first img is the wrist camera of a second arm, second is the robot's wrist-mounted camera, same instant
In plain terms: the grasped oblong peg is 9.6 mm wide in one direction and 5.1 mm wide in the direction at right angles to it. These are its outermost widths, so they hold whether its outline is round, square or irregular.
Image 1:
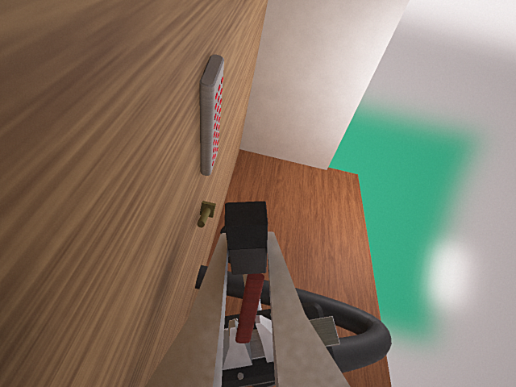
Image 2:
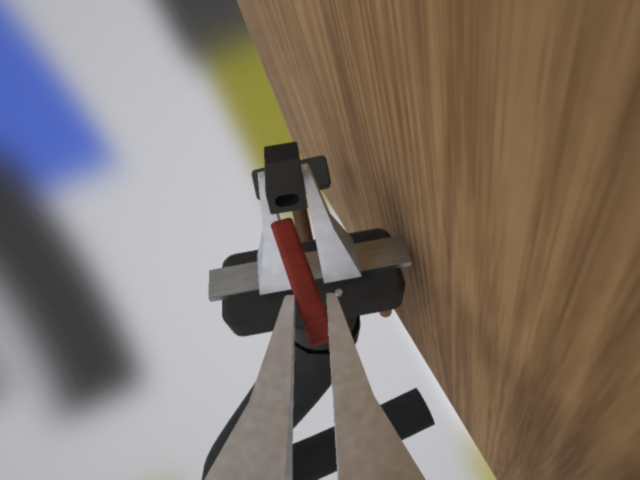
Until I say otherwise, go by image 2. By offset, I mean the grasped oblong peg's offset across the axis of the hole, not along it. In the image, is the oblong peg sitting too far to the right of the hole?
No

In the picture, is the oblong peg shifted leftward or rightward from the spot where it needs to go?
It's shifted leftward.

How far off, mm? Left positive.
3 mm

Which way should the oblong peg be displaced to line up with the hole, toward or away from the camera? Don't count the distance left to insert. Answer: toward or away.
toward

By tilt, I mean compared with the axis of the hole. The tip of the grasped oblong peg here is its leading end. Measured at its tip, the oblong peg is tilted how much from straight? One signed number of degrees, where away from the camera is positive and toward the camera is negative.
-17.9°

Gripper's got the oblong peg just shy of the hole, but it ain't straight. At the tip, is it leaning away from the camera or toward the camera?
Toward

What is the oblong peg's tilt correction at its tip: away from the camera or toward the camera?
The tip needs 17.9° away from the camera.

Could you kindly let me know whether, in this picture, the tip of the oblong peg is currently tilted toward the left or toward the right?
The tip is tilted toward the left.

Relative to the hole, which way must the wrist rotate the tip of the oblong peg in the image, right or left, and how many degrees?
Right, 12.2 degrees

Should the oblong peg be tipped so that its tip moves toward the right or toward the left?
Its tip should move toward the right.
